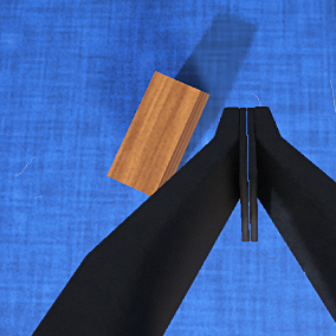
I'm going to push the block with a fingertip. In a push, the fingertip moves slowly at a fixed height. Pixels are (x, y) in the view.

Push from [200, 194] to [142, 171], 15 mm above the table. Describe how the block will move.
It slides, and turns clockwise by about 40° (seen from above).

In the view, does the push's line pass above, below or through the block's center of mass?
Below it
